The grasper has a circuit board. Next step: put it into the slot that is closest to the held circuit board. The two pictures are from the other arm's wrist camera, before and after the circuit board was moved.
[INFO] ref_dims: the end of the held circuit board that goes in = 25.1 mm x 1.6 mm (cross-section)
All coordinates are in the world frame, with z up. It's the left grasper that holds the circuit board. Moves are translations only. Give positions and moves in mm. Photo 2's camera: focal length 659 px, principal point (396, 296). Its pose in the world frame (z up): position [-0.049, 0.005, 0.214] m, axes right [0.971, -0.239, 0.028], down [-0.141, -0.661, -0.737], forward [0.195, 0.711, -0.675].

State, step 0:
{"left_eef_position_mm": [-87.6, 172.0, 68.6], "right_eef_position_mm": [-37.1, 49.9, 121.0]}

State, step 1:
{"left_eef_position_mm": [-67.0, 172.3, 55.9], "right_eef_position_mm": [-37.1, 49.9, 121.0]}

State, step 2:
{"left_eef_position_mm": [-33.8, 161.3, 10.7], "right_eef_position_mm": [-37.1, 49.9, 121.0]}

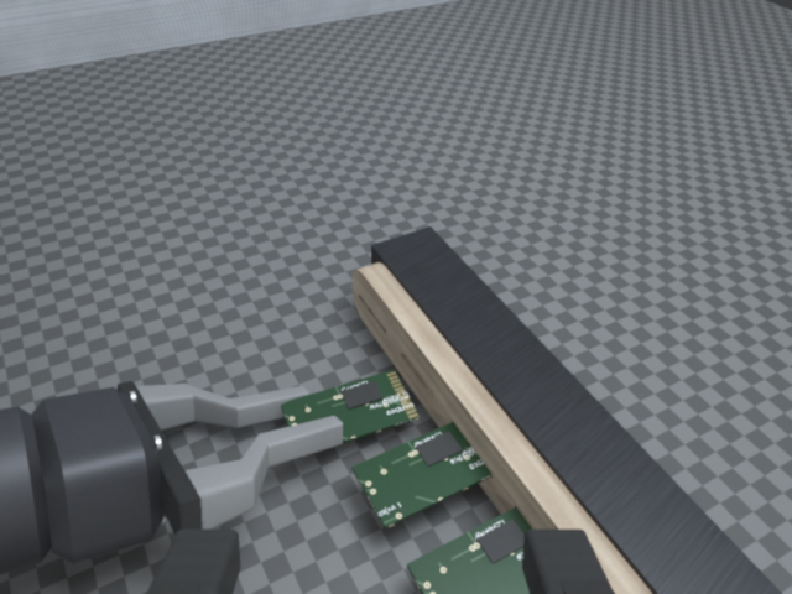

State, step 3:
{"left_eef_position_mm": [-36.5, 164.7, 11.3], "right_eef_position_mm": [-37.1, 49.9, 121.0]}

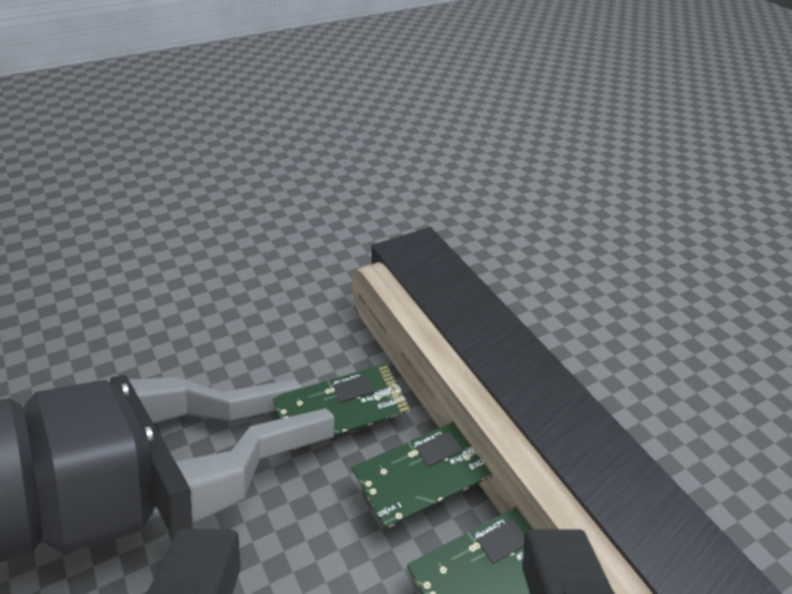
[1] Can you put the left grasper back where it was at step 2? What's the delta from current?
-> [2.7, -3.4, -0.6]
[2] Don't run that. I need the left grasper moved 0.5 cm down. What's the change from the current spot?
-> [0.0, 0.0, -5.0]
